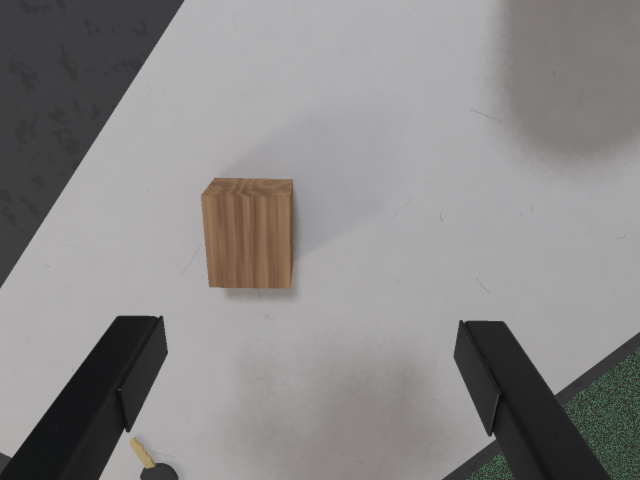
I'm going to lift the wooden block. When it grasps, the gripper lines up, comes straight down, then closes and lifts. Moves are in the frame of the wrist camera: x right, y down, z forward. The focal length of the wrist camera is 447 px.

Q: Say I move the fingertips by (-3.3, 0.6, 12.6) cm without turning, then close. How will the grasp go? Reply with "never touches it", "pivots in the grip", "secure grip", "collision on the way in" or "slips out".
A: never touches it

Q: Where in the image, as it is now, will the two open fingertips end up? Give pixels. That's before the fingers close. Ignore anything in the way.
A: (185, 295) and (320, 297)

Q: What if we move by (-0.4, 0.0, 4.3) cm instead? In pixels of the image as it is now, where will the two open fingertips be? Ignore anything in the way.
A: (199, 307) and (407, 310)

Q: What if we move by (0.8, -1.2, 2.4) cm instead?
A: (220, 278) and (458, 282)

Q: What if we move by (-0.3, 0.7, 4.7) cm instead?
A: (203, 326) and (405, 329)
